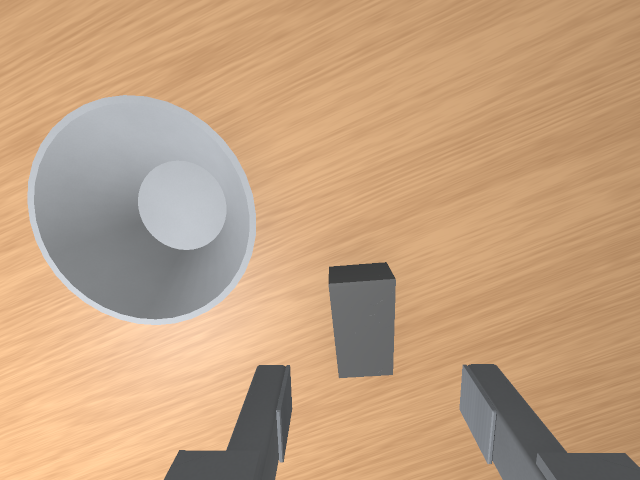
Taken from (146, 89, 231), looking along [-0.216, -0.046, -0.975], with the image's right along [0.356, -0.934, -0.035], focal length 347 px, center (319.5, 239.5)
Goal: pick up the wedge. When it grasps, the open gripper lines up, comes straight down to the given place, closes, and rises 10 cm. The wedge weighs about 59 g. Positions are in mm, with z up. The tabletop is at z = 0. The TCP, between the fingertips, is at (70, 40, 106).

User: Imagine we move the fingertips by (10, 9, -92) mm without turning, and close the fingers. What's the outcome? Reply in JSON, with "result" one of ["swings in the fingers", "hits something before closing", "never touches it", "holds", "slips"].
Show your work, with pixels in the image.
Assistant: Open fingertips: (299, 282) and (403, 280)
Their height above the table: 14 mm
Way in: clear.
The fingers overlap it by 21 mm from their tips.
Width at the pads: 40 mm
Once gripped, the pads press on it head-on.
Weight: about 59 g
Center of mass: (362, 312), 25 mm horizontally from the middle of where it's gripped
The pads can hold that.
Answer: {"result": "holds"}
